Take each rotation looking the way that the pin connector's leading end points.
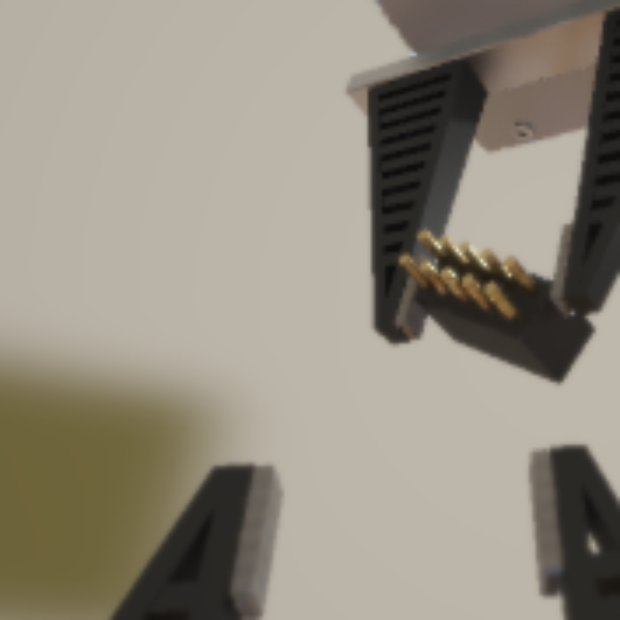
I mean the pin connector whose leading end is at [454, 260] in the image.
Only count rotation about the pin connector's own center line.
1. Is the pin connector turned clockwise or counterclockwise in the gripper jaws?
Counterclockwise

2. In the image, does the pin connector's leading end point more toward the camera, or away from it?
Toward
